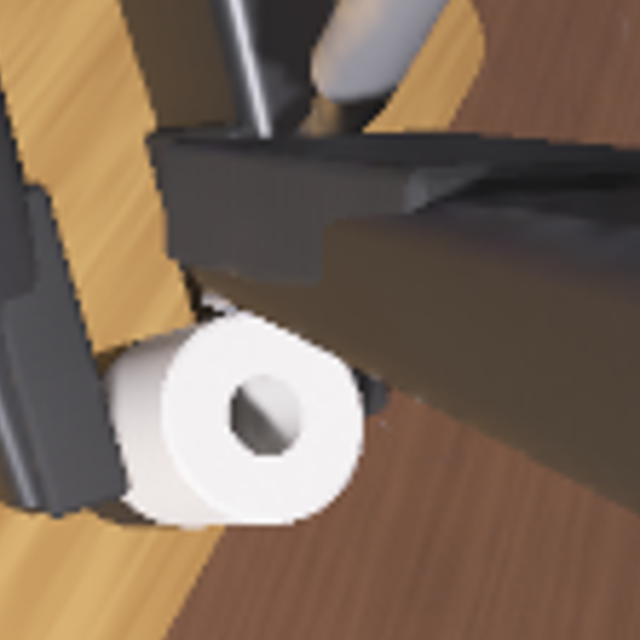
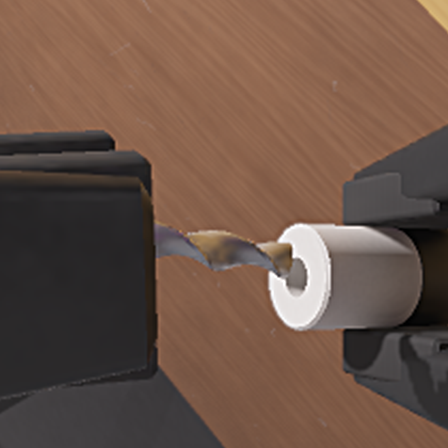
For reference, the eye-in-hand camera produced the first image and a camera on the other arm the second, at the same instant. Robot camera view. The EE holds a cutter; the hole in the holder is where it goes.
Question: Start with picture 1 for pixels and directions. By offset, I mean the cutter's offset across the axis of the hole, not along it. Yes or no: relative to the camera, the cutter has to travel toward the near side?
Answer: No
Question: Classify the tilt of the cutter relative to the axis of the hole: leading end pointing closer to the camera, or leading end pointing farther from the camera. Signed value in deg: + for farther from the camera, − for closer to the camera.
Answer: 6
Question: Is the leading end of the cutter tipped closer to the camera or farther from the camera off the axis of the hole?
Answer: farther
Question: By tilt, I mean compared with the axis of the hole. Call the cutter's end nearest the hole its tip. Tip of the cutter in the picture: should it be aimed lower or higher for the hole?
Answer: higher
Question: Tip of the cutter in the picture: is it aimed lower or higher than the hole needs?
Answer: lower
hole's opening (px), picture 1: (265,415)
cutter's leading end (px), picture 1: (236,293)
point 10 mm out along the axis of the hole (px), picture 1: (334,405)
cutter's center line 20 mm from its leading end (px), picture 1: (313,150)
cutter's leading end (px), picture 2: (286,260)
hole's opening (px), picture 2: (296,277)
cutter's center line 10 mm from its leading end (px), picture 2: (222,251)
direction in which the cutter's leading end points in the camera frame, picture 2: [0.74, 0.08, 0.67]
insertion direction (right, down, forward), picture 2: [0.90, 0.00, 0.43]
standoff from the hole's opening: 6.4 mm
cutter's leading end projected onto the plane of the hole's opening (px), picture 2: (334,261)
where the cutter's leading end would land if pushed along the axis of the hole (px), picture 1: (197,304)
